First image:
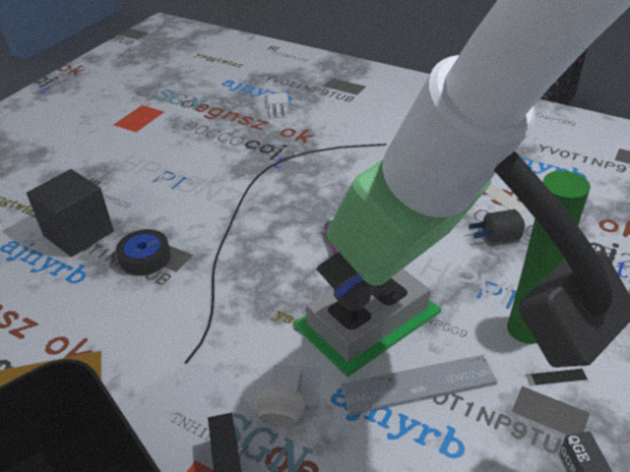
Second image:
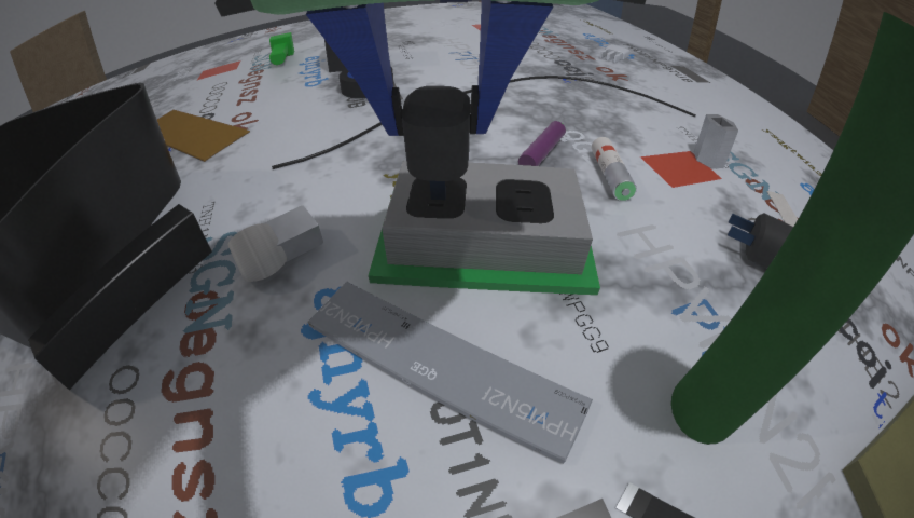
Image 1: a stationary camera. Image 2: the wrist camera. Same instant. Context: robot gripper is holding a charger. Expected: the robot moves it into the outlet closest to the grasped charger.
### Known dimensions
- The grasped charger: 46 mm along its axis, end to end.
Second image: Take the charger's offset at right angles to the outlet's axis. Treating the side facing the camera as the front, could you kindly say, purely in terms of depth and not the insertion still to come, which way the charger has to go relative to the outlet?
Toward the front

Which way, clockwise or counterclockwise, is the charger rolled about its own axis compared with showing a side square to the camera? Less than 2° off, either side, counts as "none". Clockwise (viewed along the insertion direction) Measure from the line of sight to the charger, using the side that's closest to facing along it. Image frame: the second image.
clockwise

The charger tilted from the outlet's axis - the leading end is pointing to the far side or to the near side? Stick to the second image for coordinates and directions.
far side

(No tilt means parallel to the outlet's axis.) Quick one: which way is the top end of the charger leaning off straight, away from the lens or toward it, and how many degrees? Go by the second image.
Toward the lens, 10°

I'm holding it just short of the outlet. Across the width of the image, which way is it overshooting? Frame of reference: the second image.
To the right.

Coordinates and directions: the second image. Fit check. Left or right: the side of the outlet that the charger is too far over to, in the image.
Right

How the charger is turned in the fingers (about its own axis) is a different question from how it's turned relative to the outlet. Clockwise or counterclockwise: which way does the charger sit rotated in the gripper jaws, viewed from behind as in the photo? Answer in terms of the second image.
Clockwise

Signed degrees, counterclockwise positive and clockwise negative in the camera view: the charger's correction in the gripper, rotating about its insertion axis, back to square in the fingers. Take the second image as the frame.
5°
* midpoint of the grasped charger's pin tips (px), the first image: (349, 308)
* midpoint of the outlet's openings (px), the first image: (349, 312)
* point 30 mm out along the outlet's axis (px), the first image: (349, 285)
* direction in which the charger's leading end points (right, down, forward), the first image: [-0.09, 0.65, 0.75]
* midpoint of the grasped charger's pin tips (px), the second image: (439, 188)
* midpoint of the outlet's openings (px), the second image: (437, 195)
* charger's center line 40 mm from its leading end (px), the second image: (436, 114)
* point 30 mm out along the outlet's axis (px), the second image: (435, 136)
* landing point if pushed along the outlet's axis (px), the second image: (439, 193)
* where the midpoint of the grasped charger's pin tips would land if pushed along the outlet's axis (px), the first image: (349, 311)

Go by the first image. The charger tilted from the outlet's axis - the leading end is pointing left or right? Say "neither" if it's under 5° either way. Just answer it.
left

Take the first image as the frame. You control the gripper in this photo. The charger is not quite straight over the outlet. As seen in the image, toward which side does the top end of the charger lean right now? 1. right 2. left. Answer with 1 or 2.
1

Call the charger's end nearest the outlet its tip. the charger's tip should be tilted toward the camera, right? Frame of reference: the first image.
yes

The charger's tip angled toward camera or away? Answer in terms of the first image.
away
